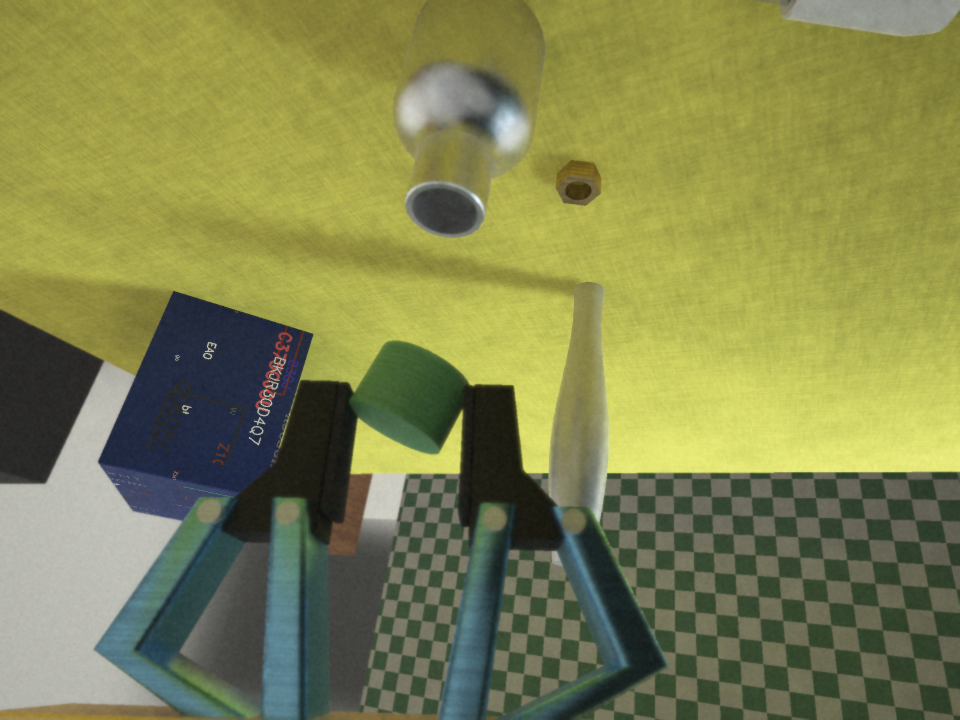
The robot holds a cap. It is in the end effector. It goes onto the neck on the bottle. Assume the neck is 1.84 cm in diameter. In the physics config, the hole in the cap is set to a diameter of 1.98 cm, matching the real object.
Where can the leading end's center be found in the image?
[427, 369]

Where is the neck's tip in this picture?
[444, 212]

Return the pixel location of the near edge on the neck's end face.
[449, 184]

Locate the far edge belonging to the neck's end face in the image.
[440, 237]

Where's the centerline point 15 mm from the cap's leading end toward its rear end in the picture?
[396, 424]

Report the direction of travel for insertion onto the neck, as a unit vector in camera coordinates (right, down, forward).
[0.13, -0.89, 0.44]

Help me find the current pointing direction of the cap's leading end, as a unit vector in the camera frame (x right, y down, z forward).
[0.43, -0.82, 0.38]

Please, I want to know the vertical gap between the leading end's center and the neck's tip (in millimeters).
30 mm

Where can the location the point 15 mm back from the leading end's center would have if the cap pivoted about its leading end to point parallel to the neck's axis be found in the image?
[415, 429]

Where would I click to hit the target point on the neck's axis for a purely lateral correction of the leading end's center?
[420, 327]

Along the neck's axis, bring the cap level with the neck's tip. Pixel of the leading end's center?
[448, 264]

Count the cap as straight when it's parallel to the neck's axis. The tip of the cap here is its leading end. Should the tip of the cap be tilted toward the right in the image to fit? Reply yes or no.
no

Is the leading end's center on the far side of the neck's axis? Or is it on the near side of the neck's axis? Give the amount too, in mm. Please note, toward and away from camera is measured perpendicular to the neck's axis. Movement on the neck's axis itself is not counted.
Far side, 19 mm

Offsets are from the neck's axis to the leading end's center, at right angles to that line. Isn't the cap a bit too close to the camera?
No

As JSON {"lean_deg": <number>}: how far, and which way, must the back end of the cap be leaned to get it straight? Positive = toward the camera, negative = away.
{"lean_deg": 5}

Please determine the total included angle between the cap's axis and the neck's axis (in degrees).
18 deg

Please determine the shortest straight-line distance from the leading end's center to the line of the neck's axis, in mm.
20 mm
